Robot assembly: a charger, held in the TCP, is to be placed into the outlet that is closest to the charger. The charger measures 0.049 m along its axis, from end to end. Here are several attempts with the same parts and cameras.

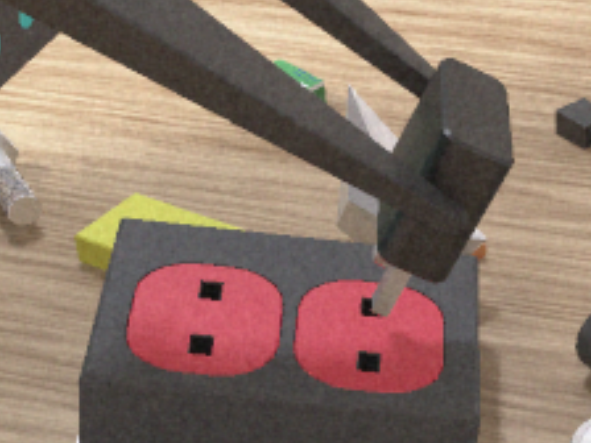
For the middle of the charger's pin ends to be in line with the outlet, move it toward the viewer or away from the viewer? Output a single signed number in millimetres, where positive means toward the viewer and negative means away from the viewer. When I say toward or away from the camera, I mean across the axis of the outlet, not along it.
-2.9
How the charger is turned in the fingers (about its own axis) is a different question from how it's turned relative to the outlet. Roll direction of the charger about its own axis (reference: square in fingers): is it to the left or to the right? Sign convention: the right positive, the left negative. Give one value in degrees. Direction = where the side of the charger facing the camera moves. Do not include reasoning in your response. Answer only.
-1
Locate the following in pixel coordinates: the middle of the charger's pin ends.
(379, 283)

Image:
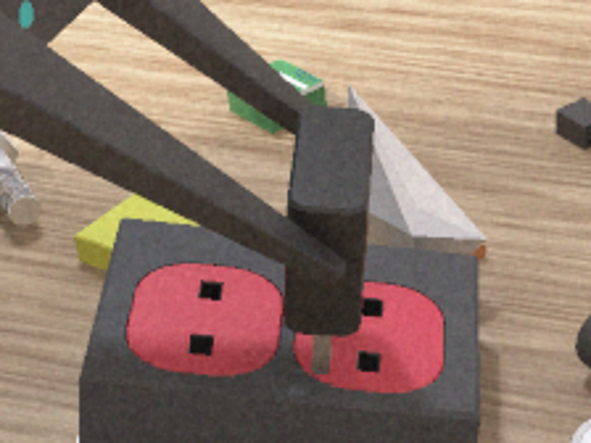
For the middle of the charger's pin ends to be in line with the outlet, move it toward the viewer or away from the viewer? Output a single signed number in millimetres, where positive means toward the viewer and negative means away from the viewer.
-8.1
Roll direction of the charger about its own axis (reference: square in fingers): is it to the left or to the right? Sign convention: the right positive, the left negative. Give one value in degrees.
0
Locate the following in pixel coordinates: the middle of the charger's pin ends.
(323, 338)

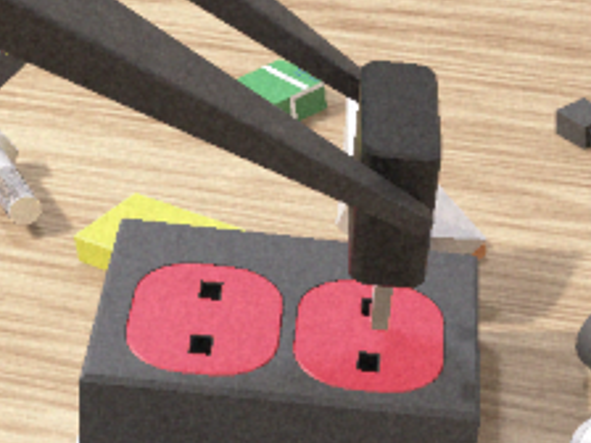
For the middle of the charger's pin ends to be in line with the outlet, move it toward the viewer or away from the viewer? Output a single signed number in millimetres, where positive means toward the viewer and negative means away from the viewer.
-3.2
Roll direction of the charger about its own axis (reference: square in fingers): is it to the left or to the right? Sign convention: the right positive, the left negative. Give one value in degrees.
-8
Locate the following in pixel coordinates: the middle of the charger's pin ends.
(378, 296)
